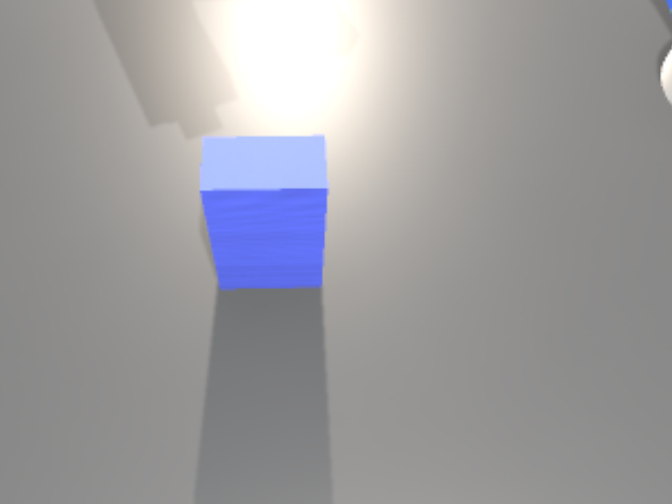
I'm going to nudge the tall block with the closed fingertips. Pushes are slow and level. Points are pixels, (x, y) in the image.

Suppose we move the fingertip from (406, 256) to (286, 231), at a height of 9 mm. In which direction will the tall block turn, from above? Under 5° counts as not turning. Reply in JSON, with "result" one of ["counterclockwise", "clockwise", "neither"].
{"result": "counterclockwise"}

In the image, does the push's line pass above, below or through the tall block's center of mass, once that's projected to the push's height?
Above it
